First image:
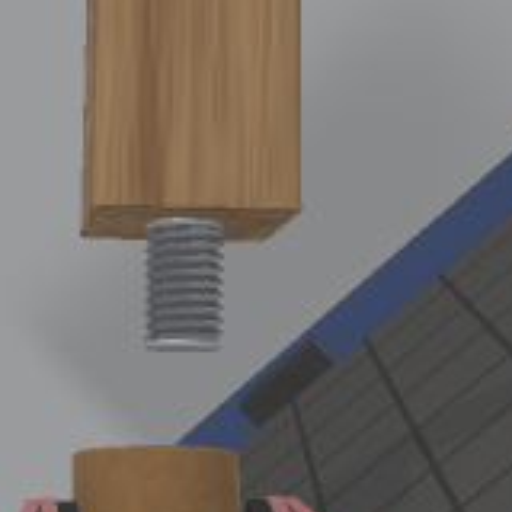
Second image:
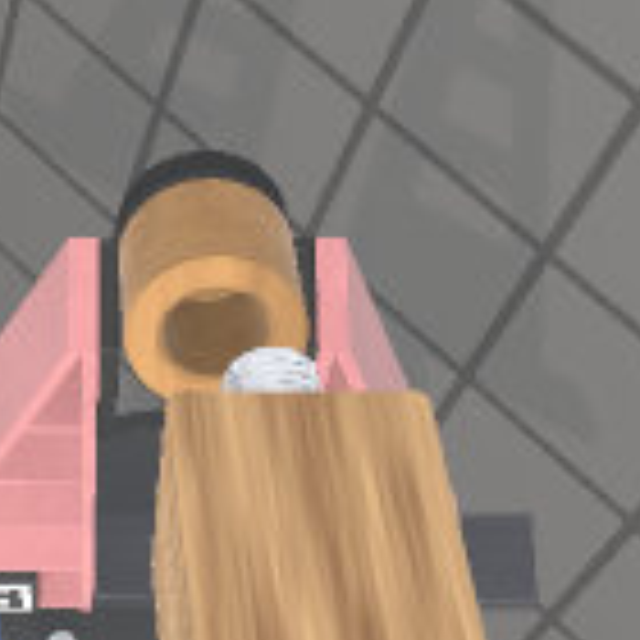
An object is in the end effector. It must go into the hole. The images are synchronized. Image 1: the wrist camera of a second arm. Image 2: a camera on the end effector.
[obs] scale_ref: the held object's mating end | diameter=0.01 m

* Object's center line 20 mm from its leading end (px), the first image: [184, 190]
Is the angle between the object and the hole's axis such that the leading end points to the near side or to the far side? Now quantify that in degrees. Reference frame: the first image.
5° to the far side
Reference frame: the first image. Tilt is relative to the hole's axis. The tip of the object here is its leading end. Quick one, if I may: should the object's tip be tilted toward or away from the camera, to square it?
Toward
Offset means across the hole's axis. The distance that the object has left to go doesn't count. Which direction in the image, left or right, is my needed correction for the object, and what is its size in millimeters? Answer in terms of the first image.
Left, 3.6 mm
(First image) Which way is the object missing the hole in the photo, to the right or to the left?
It's missing it to the right.
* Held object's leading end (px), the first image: [183, 349]
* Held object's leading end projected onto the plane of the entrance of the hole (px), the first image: [184, 456]
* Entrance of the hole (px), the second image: [216, 336]
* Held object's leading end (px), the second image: [269, 381]
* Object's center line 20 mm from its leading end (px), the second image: [291, 519]
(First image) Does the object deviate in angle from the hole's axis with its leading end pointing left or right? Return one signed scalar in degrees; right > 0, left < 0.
-2
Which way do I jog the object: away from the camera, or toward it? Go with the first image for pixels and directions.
toward
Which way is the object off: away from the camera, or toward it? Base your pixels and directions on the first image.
away
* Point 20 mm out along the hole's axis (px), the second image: [230, 449]
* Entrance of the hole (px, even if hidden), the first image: [154, 453]
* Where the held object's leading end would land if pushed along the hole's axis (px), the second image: [257, 309]
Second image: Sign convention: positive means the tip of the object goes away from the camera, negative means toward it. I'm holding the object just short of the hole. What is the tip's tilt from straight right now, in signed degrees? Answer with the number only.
-5
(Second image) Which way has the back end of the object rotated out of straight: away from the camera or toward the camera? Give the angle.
Away from the camera, 5°
